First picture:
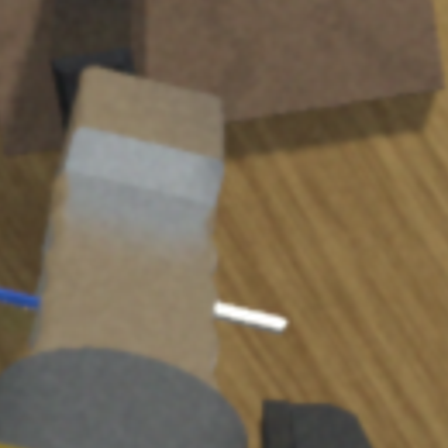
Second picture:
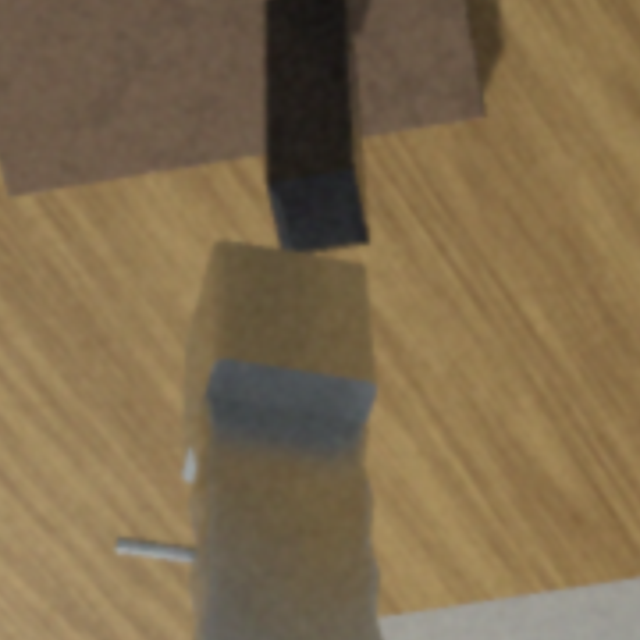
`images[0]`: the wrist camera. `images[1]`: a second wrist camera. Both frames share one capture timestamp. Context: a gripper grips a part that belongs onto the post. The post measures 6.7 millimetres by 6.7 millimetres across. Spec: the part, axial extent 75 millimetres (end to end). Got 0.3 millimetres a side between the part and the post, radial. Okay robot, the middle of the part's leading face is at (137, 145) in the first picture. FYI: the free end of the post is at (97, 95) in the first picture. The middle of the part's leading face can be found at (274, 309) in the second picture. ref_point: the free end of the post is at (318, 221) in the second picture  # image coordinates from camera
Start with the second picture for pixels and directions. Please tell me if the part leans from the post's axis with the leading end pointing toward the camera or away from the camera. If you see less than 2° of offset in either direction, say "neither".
toward

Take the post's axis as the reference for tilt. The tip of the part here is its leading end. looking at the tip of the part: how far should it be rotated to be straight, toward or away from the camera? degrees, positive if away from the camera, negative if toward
+4°

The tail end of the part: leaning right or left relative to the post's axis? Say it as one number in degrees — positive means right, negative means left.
+1

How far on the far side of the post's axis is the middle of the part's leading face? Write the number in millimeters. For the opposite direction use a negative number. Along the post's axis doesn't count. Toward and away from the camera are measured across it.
+0.6

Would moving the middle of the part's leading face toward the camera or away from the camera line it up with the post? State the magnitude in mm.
toward, 0.6 mm

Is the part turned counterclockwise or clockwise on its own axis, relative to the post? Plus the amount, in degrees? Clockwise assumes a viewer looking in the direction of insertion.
clockwise, 24°

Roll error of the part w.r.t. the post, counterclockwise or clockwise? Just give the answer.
clockwise
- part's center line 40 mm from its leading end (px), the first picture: (121, 388)
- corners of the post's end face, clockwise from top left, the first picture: (62, 72), (121, 63), (132, 117), (73, 126)
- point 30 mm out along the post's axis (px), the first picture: (86, 274)
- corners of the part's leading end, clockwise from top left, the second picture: (214, 235), (369, 261), (331, 380), (182, 356)
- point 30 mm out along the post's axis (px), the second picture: (328, 469)
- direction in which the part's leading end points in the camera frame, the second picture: [-0.04, -0.61, 0.80]
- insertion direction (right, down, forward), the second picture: [-0.02, -0.55, 0.84]
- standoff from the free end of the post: 10.7 mm
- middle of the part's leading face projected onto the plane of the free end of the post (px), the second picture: (273, 228)
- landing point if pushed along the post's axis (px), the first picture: (138, 88)
